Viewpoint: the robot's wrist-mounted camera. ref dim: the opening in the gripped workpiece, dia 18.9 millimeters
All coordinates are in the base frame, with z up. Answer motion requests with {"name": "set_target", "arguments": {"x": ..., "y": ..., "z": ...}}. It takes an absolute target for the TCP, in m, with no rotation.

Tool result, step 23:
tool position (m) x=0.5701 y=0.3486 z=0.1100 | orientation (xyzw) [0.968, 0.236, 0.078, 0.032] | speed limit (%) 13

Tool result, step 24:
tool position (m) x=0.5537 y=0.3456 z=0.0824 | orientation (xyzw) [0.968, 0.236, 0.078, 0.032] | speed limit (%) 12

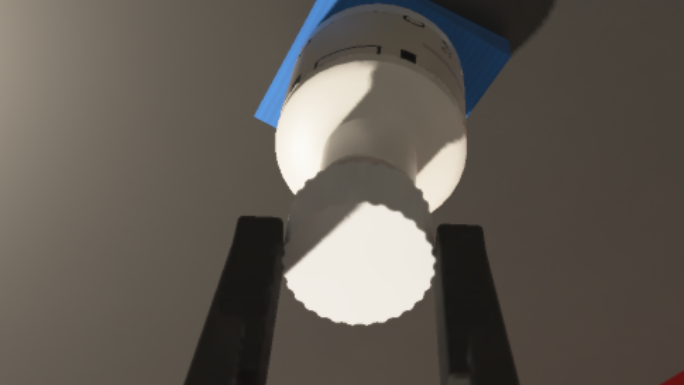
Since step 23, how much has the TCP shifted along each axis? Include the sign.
x=-0.0164 y=-0.0030 z=-0.0276
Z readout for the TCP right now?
0.0824
